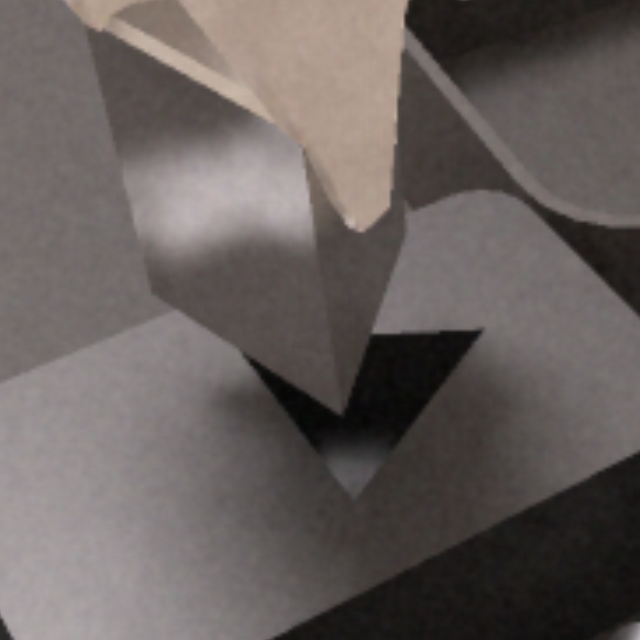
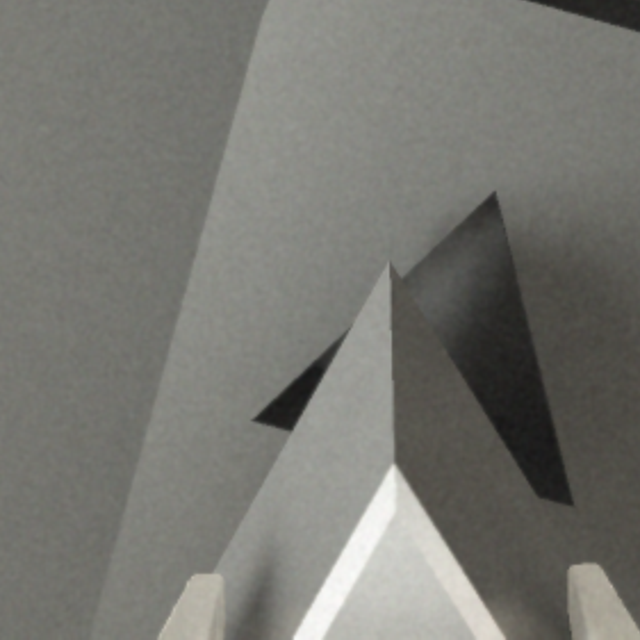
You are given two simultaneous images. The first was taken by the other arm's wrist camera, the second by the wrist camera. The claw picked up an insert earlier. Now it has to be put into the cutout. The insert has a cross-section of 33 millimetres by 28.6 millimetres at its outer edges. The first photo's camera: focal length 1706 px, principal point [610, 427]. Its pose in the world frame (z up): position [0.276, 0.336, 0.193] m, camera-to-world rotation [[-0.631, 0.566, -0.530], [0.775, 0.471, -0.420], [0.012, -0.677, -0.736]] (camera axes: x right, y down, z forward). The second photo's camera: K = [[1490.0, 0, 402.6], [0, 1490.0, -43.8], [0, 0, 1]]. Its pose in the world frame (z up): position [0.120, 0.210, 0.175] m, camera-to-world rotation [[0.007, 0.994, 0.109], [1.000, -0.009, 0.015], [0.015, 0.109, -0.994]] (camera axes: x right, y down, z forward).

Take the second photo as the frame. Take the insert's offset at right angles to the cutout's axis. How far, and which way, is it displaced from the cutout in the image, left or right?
4.9 mm left
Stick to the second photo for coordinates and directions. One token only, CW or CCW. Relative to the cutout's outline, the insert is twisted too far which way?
CCW
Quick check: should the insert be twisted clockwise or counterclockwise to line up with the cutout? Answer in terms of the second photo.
clockwise
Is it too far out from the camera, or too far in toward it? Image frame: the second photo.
Too far out from the camera, 3.0 mm.
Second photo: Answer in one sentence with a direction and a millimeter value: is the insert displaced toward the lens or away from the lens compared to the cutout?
It is displaced 3.0 mm away from the lens.
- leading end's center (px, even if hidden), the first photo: [302, 317]
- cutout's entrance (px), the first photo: [357, 387]
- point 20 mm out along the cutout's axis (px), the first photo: [341, 271]
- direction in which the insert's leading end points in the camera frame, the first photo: [-0.01, 0.68, 0.74]
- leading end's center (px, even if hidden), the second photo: [393, 460]
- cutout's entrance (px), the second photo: [440, 374]
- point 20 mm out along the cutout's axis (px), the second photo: [450, 465]
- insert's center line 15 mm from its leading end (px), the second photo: [395, 543]
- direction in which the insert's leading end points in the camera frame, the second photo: [-0.02, -0.11, 0.99]
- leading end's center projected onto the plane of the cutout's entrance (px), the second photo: [392, 406]
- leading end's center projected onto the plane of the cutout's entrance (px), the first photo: [313, 384]
